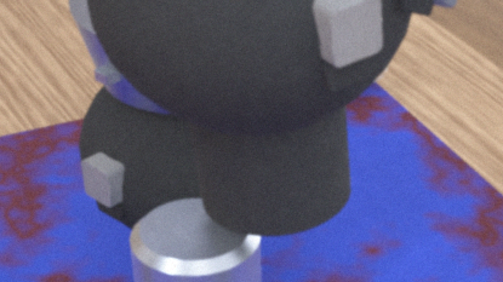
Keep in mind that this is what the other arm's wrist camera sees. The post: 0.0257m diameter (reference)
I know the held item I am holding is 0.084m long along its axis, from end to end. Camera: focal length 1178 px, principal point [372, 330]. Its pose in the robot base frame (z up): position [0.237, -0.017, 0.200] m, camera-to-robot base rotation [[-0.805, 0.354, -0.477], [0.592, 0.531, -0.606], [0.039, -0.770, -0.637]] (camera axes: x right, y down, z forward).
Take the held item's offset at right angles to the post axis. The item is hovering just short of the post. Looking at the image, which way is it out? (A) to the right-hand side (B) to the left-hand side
A

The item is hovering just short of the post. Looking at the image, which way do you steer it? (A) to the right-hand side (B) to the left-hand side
B

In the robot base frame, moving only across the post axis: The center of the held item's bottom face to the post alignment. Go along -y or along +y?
-y

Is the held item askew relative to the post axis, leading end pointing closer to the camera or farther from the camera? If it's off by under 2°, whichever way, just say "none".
none

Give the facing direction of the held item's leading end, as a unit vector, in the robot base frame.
[-0.08, 0.03, -1.00]

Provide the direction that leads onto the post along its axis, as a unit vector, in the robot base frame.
[0.00, 0.00, -1.00]

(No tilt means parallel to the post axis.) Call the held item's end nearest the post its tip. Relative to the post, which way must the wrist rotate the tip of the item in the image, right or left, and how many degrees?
Left, 5 degrees

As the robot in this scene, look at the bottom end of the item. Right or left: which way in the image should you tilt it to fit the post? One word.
left

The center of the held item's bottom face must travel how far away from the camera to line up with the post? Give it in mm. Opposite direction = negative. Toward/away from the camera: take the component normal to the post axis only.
-5.3

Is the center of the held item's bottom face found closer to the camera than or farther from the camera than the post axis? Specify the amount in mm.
Farther, 5.3 mm
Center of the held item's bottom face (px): [276, 193]
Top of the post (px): [194, 228]
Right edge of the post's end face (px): [249, 226]
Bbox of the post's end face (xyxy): [139, 198, 249, 260]
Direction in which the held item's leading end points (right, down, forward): [0.04, 0.75, 0.65]
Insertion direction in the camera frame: [-0.04, 0.77, 0.64]
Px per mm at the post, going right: 5.1
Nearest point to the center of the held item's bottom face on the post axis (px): [193, 210]
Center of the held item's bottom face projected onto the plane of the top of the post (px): [277, 210]
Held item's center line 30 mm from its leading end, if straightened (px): [274, 56]
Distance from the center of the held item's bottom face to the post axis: 17.4 mm
